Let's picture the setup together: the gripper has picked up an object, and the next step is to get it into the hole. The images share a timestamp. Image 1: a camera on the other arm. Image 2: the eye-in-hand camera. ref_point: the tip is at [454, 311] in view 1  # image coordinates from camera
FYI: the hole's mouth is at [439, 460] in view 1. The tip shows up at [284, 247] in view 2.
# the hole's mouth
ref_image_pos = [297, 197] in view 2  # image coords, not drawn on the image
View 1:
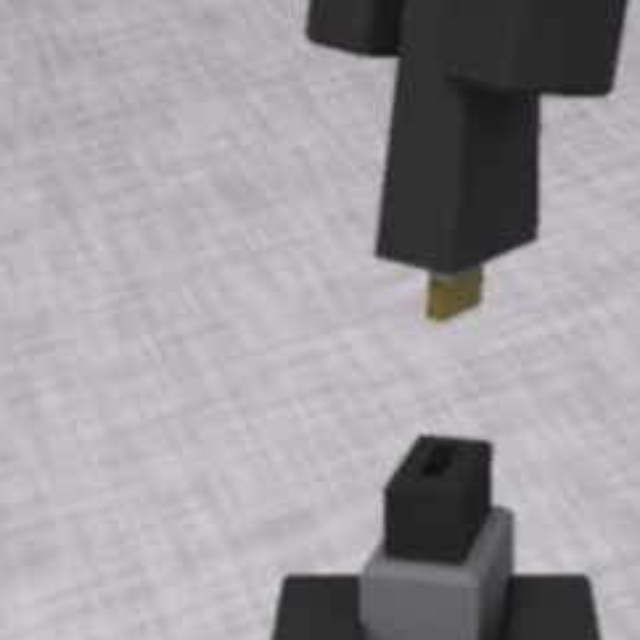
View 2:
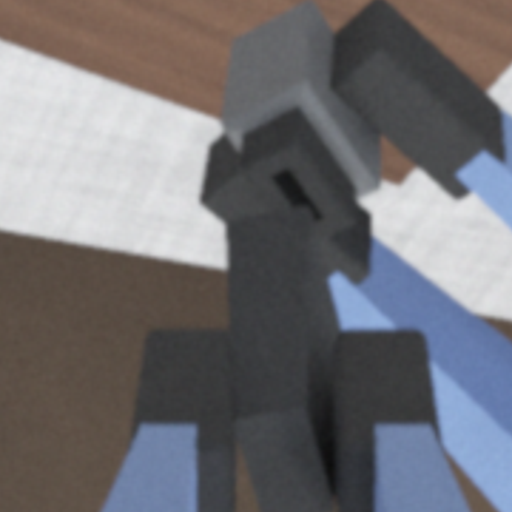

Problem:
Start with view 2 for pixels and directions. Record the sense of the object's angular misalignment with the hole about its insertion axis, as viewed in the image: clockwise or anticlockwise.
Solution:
clockwise
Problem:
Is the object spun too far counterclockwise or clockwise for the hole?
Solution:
Clockwise
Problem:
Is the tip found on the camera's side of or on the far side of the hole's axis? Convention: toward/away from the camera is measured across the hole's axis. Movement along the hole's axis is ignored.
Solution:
camera's side
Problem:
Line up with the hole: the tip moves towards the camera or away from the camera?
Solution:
away
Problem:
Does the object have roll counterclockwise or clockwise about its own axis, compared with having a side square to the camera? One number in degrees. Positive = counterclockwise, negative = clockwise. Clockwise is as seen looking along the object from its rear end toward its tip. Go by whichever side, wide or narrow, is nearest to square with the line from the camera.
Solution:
13.3
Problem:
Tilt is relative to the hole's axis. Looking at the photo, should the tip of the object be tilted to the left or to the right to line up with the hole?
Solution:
To the right.
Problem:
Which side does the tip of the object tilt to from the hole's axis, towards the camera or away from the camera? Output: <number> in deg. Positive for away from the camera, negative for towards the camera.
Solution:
2.7
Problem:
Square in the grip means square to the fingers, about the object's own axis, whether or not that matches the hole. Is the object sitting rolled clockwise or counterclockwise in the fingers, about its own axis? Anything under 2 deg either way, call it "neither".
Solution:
counterclockwise
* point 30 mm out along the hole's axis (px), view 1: [437, 62]
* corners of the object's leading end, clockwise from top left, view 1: [425, 319], [465, 300], [481, 304], [442, 323]
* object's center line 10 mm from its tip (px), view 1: [462, 180]
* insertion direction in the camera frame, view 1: [0.00, 0.94, 0.34]
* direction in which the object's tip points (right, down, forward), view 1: [-0.06, 0.94, 0.35]
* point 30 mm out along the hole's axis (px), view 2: [281, 414]
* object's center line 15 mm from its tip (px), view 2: [284, 351]
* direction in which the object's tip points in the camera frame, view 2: [0.00, -0.44, 0.90]
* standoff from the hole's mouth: 11.1 mm
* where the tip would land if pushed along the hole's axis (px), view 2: [290, 175]
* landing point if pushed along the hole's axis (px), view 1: [454, 450]
